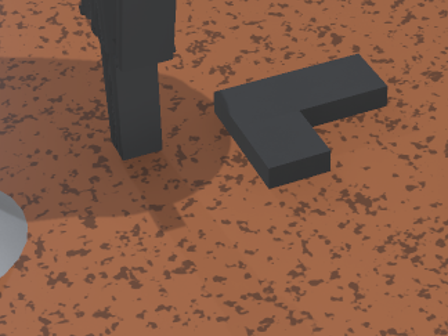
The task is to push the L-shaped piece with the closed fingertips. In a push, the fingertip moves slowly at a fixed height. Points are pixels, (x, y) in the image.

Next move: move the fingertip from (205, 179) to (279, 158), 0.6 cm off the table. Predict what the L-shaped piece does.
It slides, and turns counterclockwise by about 15° (seen from above).

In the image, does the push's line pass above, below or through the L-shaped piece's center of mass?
Below it

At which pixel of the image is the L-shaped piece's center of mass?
(296, 113)
